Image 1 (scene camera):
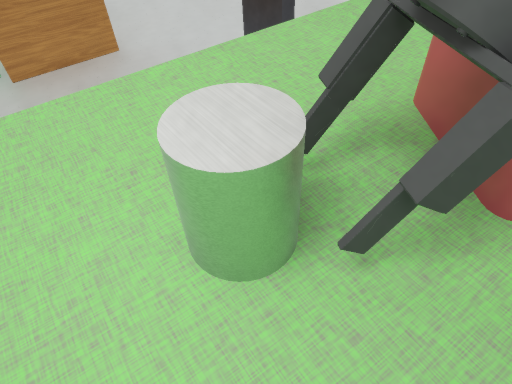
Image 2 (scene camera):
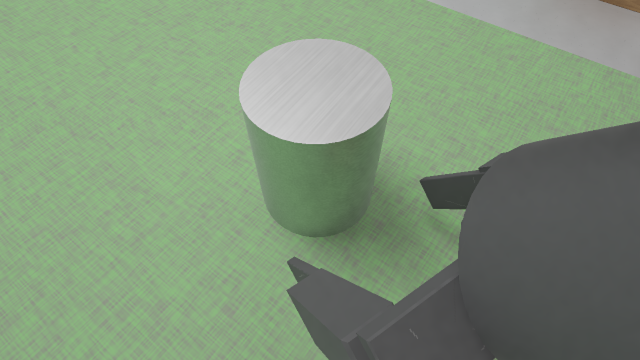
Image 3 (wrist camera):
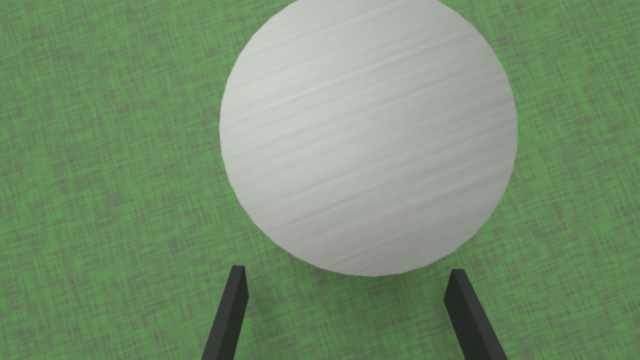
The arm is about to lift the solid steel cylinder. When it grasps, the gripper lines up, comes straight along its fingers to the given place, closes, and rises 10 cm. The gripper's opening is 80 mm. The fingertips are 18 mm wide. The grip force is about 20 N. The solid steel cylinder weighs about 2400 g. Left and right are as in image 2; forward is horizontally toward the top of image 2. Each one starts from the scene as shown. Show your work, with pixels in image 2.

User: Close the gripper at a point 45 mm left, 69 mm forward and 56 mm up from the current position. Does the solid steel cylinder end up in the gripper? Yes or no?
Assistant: Open fingertips: (207, 87) and (345, 30)
Their height above the table: 77 mm
Way in: clear.
The fingers overlap it by 15 mm from their tips.
They meet a corner or a slope.
That's too steep for friction to hold.
Answer: No

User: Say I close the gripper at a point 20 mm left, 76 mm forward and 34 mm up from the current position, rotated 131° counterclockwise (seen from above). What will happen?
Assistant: Open fingertips: (262, 71) and (400, 95)
Their height above the table: 54 mm
Way in: clear.
The fingers overlap it by 9 mm from their tips.
They meet a corner or a slope.
That's too steep for friction to hold.
Answer: It slips out as the fingers close.
